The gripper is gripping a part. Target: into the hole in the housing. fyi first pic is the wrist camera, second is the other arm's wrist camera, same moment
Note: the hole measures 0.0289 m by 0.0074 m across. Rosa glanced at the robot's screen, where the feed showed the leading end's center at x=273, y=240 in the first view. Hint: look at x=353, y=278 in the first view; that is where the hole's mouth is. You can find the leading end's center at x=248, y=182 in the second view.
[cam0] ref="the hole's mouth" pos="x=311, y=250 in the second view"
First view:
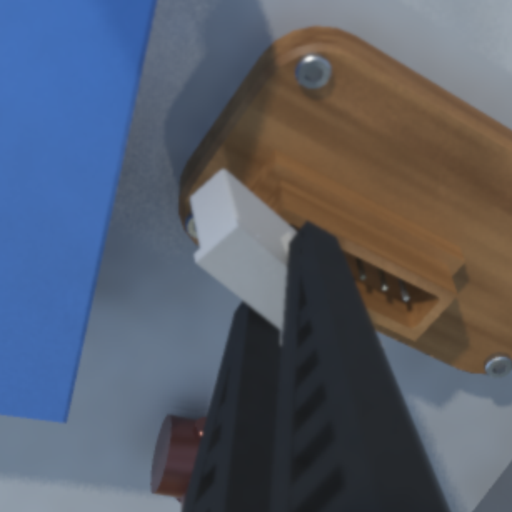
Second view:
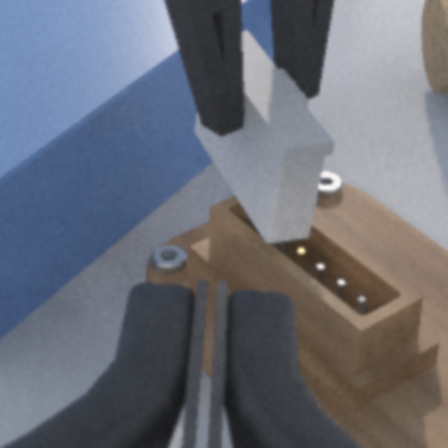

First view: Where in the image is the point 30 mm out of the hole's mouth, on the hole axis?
x=382, y=424

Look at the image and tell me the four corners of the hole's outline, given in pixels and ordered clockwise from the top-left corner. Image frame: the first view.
x=287, y=221, x=441, y=298, x=413, y=329, x=260, y=257

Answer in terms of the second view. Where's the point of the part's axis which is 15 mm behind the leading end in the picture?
x=263, y=95

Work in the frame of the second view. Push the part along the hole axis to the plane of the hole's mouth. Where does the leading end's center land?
x=248, y=193

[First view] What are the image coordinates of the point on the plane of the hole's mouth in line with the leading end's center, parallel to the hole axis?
x=272, y=232

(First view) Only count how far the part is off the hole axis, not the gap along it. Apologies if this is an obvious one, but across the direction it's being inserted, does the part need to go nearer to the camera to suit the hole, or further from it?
further

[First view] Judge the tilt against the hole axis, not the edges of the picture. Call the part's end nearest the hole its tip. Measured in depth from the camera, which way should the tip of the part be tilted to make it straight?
Toward the camera

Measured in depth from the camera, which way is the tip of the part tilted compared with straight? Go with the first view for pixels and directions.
Away from the camera

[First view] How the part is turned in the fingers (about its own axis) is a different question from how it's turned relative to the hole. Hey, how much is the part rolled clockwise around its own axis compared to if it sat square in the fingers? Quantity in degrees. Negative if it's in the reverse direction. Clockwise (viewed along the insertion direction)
+16

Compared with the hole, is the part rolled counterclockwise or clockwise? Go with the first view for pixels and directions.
Clockwise

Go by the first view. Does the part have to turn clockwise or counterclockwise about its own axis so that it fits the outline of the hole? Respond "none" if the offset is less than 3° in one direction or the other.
Counterclockwise

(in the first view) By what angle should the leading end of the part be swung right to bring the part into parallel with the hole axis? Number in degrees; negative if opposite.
+7

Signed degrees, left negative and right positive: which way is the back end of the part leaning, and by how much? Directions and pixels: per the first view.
+7°
